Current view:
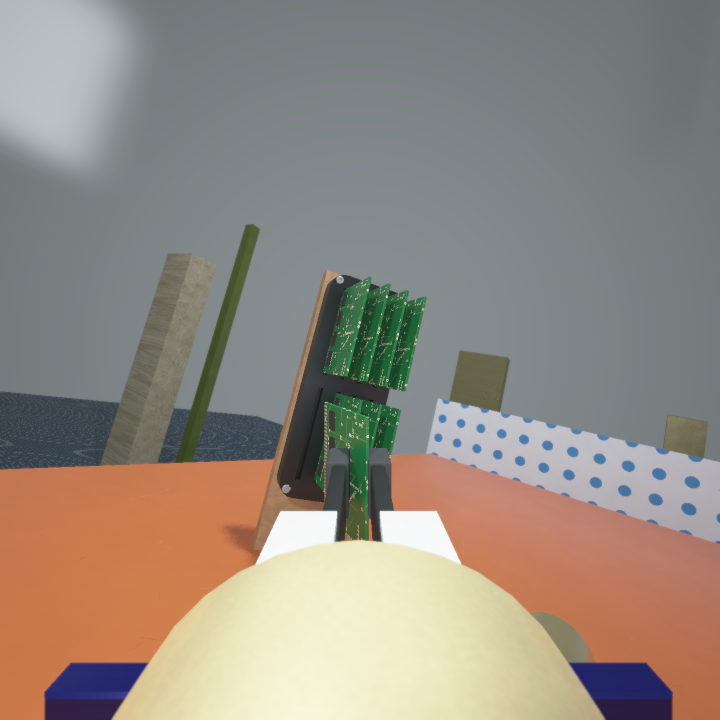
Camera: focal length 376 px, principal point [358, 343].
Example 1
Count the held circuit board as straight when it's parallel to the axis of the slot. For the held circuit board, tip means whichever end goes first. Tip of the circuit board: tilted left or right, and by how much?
Left by 5°
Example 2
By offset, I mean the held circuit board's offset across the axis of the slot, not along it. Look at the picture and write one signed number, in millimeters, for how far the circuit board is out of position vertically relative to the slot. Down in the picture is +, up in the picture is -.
+5 mm
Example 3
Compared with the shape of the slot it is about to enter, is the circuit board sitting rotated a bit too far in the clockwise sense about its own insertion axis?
No
